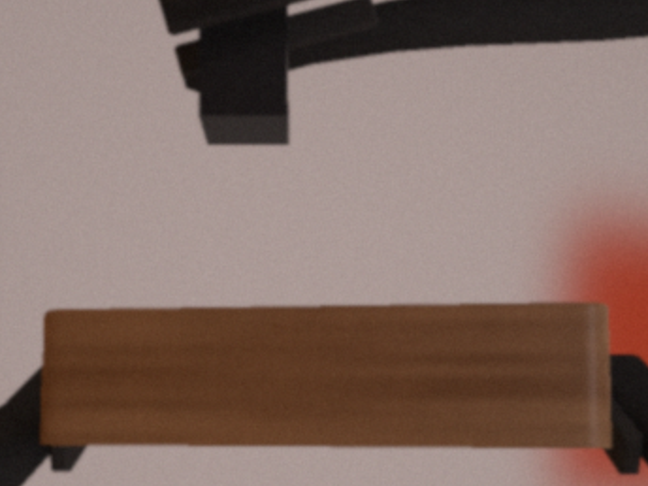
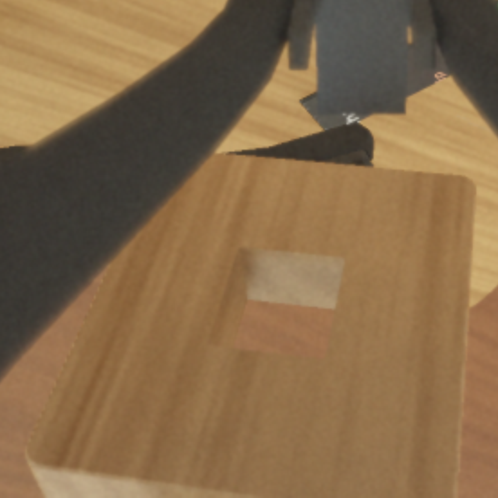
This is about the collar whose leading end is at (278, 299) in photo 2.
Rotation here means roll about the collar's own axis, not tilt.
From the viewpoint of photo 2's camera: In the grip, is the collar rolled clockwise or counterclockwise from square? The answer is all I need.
clockwise
